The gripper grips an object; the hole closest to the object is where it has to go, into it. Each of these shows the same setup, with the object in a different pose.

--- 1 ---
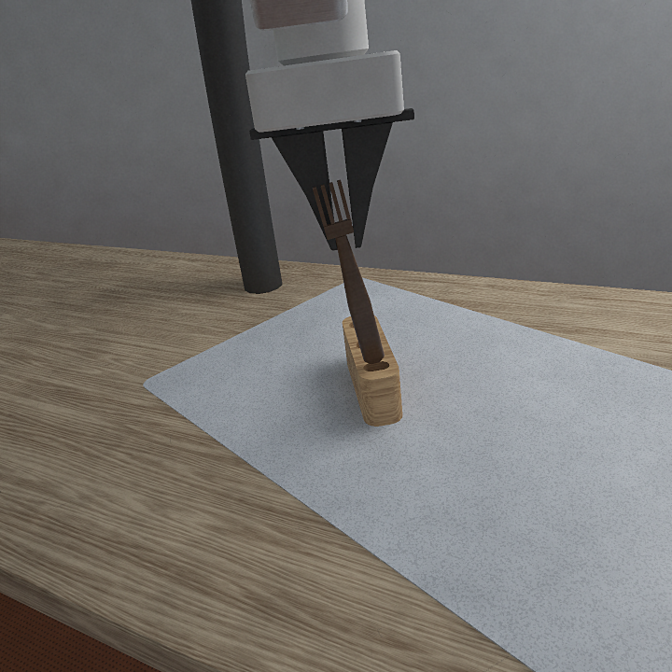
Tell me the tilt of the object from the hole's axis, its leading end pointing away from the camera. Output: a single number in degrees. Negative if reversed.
11

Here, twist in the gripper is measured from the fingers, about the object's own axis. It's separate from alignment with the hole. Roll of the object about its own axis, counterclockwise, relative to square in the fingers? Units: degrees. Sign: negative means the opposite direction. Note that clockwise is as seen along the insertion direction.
8

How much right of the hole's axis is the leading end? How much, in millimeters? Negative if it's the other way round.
-0.7

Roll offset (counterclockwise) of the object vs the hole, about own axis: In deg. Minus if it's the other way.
-2
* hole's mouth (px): x=376, y=366
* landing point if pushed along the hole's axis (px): x=375, y=364
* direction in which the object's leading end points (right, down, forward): [0.24, 0.75, 0.62]

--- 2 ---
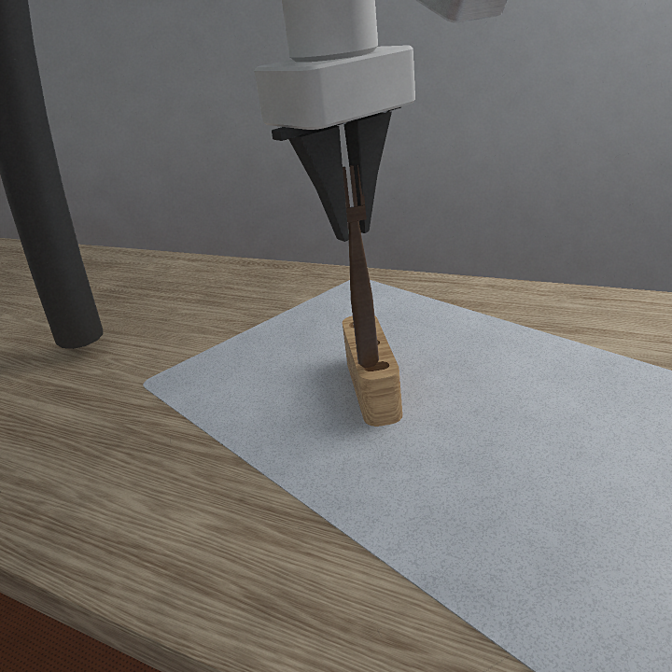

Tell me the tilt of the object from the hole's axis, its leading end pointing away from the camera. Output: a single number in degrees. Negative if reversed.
-2

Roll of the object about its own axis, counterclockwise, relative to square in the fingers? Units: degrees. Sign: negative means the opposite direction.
-27

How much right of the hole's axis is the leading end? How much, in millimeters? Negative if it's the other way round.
-5.7

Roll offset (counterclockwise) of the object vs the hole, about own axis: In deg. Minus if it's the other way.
6
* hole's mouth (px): x=376, y=366
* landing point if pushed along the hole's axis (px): x=369, y=367
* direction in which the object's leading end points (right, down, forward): [0.12, 0.89, 0.44]

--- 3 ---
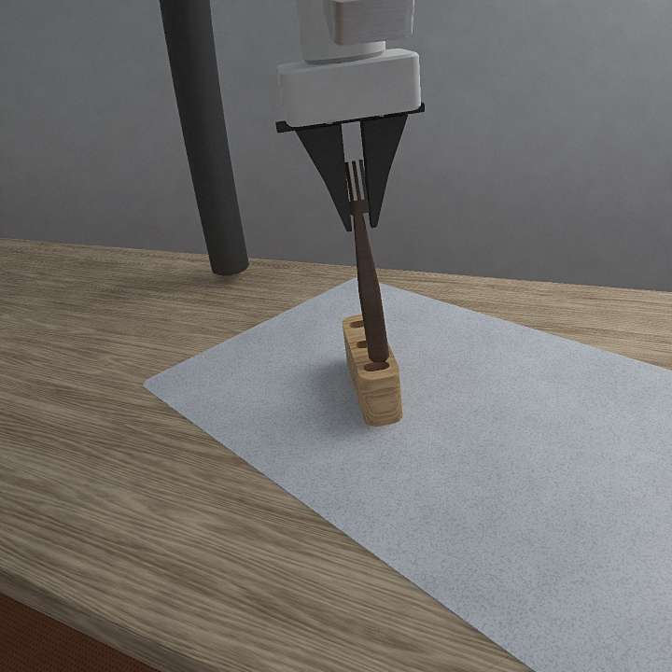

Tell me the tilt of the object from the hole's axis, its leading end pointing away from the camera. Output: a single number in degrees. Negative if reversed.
-14

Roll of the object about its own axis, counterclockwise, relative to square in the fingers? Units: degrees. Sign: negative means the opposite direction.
-20

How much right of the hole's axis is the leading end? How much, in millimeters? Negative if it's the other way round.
3.0

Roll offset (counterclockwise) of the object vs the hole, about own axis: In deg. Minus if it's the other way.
-20
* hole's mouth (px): x=376, y=366
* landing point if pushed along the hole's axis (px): x=379, y=362
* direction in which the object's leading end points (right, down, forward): [0.16, 0.95, 0.25]

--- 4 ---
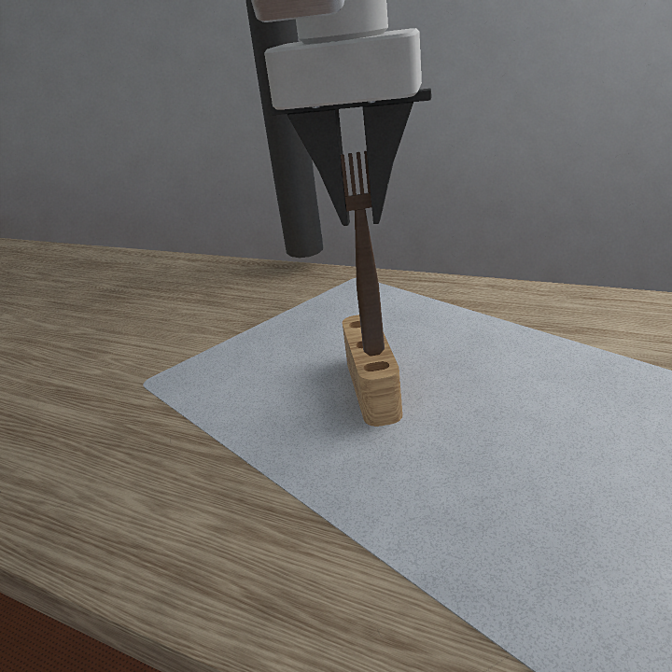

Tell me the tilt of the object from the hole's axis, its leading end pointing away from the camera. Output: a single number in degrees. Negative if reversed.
0

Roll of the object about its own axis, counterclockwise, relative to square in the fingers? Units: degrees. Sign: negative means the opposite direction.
18

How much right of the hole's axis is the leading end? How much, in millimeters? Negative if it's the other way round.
-0.5

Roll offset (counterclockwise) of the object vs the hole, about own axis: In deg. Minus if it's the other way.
0
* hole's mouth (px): x=376, y=366
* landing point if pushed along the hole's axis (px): x=375, y=365
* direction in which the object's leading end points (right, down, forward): [0.12, 0.87, 0.48]

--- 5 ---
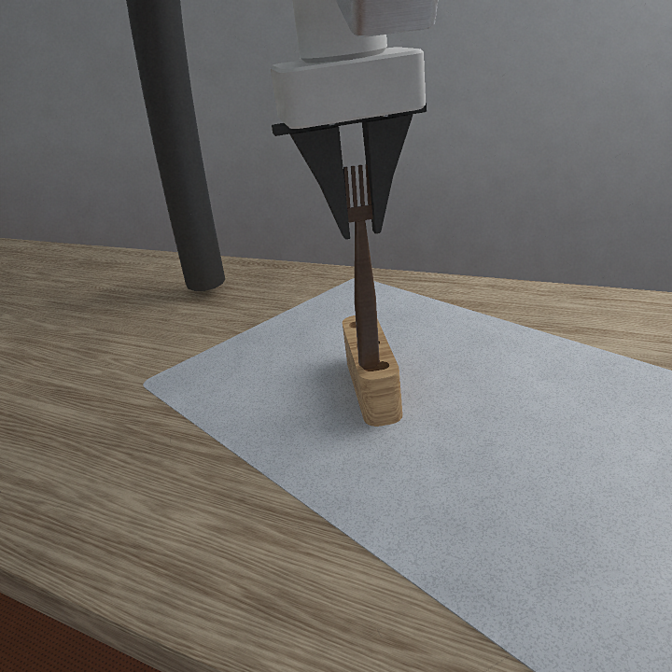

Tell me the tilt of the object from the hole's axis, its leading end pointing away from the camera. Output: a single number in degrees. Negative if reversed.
-5

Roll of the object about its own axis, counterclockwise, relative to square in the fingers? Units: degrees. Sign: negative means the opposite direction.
5

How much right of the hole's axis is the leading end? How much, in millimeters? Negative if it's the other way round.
-5.5

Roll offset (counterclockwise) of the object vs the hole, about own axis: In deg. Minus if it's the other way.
10
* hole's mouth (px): x=376, y=366
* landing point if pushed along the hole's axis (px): x=369, y=368
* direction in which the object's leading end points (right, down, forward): [0.08, 0.91, 0.40]

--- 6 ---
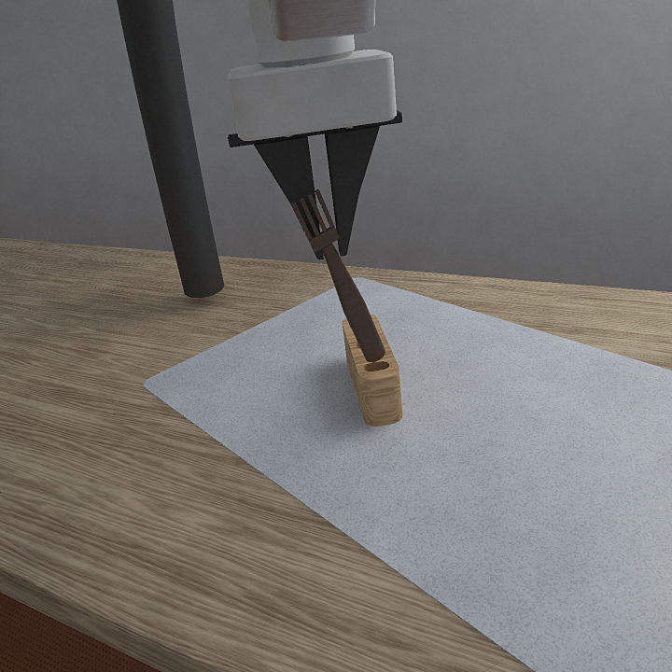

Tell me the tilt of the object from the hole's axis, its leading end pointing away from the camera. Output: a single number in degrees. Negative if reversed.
18

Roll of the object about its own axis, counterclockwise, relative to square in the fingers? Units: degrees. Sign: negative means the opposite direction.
13

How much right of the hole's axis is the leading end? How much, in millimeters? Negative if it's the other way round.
1.1

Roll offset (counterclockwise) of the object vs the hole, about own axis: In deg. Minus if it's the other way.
11
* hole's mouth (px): x=376, y=366
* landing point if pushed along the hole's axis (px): x=378, y=369
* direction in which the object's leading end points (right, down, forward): [0.32, 0.65, 0.69]

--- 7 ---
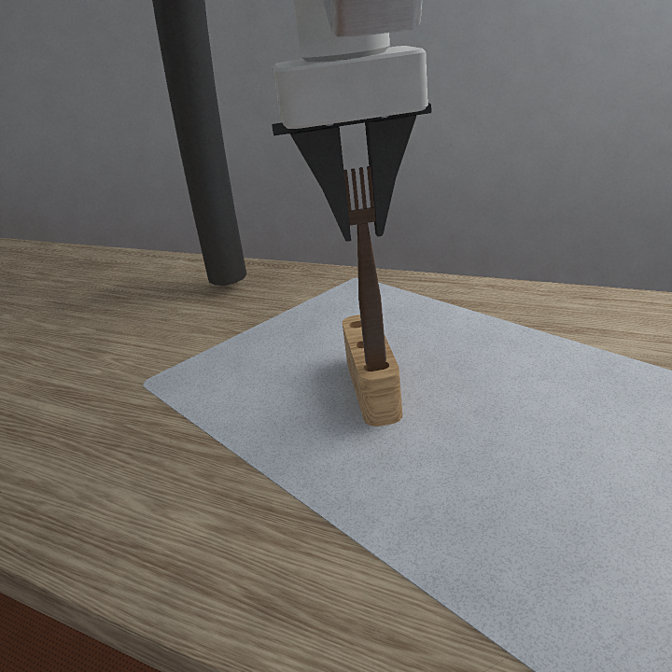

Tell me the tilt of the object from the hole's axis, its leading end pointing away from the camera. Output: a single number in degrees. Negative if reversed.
0

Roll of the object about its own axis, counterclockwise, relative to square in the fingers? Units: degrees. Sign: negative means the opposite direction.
0

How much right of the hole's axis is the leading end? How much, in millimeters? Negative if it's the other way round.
0.0

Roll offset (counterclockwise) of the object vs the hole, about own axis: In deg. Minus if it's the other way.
0
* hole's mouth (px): x=376, y=366
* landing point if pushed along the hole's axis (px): x=376, y=366
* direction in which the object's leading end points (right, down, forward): [0.12, 0.87, 0.47]

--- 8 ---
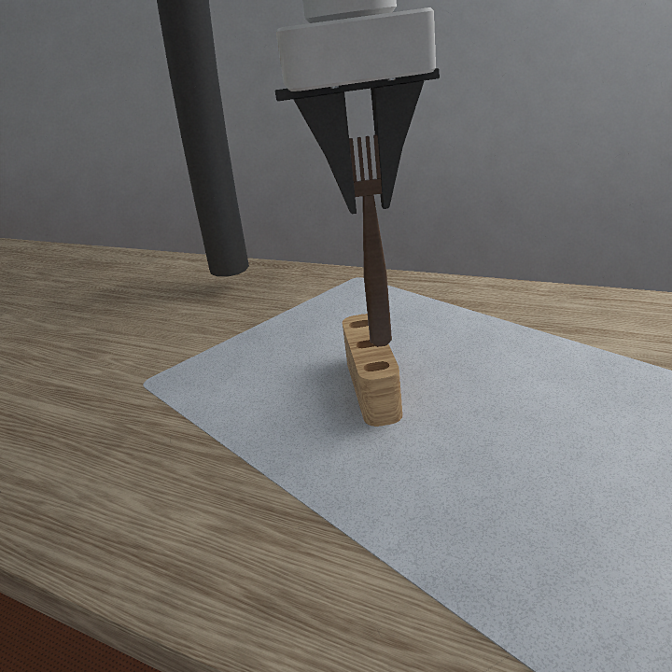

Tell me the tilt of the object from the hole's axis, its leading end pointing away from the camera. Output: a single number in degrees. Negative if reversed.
0

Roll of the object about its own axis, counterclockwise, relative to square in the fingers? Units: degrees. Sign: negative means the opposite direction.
-3

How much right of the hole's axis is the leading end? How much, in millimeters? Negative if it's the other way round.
5.4

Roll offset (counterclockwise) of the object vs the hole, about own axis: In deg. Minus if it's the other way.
-3
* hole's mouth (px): x=376, y=366
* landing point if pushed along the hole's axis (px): x=383, y=368
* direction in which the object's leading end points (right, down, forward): [0.11, 0.87, 0.47]
